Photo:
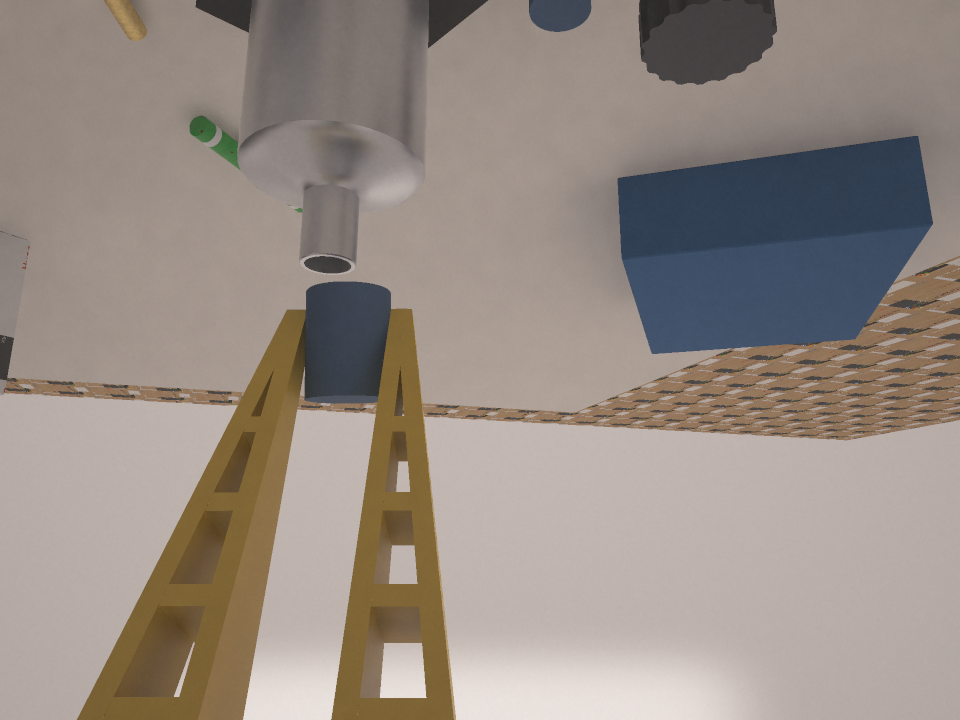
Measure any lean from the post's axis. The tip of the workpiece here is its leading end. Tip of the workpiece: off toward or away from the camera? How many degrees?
Toward, 6°
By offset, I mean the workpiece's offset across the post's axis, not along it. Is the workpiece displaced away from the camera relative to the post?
No
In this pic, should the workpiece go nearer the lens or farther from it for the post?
Farther
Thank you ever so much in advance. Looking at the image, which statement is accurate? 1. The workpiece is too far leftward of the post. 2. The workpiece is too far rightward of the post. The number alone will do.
2
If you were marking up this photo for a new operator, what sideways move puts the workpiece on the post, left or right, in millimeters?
Left, 4.1 mm
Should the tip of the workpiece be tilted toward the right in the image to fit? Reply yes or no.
yes
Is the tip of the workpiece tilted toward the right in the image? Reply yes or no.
no
